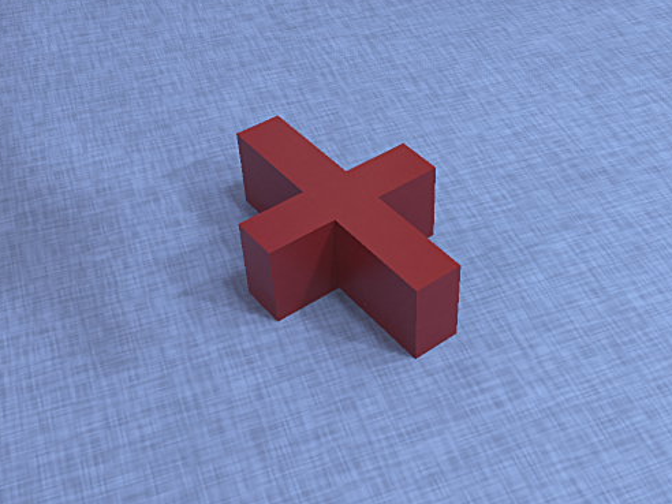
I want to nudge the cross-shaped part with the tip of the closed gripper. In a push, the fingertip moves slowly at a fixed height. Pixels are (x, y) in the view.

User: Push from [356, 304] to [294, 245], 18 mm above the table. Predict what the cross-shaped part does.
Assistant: It slides, and turns clockwise by about 20° (seen from above).
